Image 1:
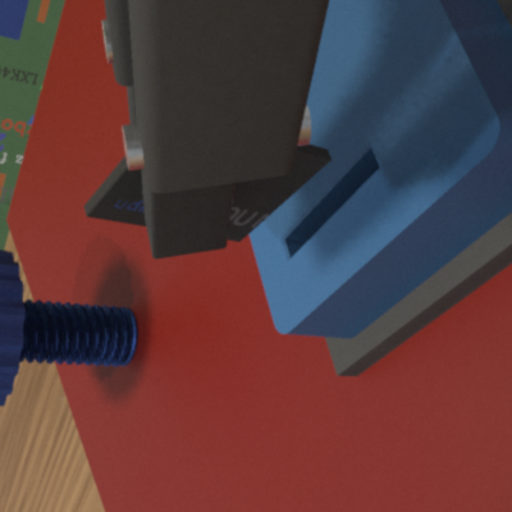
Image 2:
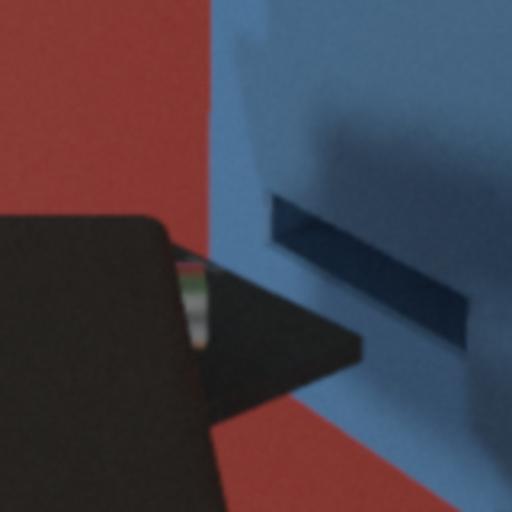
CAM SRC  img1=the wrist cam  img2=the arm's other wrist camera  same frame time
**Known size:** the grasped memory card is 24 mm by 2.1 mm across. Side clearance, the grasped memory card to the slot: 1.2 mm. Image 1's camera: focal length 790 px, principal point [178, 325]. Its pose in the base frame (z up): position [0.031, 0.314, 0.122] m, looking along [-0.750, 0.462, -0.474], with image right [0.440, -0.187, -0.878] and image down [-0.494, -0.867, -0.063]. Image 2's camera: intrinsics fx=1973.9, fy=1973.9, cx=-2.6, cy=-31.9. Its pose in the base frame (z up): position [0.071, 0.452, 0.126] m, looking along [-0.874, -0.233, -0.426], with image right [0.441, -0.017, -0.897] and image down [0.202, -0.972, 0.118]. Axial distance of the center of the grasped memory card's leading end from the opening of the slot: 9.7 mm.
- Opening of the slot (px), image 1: [326, 205]
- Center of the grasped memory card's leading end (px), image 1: [282, 198]
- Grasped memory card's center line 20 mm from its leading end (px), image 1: [188, 178]
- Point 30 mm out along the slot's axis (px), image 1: [175, 180]
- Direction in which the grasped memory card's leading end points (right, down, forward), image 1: [0.80, 0.06, 0.60]
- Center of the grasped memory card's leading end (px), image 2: [257, 294]
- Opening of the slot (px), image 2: [357, 268]
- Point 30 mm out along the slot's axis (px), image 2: [26, 341]
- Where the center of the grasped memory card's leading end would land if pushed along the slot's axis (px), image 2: [358, 271]
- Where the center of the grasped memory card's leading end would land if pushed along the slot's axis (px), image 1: [327, 206]

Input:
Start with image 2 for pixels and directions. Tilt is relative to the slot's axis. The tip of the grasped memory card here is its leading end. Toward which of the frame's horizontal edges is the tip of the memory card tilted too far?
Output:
Toward the top edge

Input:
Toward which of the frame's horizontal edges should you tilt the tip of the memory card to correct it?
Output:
Toward the bottom edge

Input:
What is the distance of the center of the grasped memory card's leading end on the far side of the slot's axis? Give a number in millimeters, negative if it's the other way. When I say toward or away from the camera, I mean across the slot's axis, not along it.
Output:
0.0

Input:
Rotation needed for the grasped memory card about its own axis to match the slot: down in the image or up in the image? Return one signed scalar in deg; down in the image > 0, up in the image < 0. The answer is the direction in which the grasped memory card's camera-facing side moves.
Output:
-1.0

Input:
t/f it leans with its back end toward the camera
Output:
true

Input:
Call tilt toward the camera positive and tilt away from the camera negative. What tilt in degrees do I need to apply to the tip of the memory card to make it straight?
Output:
+4.7°

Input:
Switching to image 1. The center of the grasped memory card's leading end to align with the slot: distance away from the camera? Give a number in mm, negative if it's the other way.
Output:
0.3
